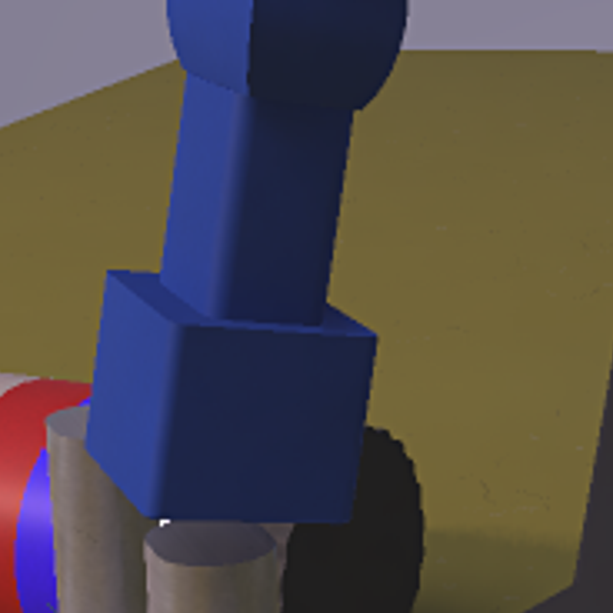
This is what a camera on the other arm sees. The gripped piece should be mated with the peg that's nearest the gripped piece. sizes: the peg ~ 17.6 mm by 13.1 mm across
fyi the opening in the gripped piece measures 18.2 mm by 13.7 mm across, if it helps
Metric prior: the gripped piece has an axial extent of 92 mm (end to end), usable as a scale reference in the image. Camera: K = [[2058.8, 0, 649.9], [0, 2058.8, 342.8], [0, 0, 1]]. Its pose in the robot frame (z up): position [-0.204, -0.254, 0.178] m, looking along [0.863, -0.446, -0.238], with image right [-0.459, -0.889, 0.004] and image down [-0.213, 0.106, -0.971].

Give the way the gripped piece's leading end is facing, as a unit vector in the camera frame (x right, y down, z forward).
[-0.17, 0.97, 0.17]
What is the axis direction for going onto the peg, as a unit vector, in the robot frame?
[0.00, 0.00, -1.00]
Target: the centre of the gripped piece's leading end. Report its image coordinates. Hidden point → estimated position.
(214,485)
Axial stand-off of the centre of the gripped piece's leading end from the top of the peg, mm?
5.2 mm
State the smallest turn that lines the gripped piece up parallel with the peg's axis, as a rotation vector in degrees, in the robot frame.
[-10, 1, 0]
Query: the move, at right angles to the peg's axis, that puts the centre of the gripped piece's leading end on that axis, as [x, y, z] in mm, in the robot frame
[-3.4, 1.7, 0.0]
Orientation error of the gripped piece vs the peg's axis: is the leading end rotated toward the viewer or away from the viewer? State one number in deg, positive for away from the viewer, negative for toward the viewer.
-2
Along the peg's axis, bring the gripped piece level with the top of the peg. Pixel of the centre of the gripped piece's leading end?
(216,529)
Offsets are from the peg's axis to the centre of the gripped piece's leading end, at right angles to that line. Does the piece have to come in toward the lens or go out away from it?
in
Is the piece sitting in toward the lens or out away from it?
out
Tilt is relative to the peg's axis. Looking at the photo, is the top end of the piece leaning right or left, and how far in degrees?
Right, 10°
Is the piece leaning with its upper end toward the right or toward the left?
Its upper end is leaning toward the right.
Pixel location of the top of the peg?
(210,540)
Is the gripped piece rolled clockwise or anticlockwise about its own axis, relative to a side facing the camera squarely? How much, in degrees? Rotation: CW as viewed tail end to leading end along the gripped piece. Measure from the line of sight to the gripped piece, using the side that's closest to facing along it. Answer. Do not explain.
19° anticlockwise
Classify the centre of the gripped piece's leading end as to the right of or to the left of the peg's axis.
Right
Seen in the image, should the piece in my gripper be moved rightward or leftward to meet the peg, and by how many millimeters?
Leftward, 0.8 mm
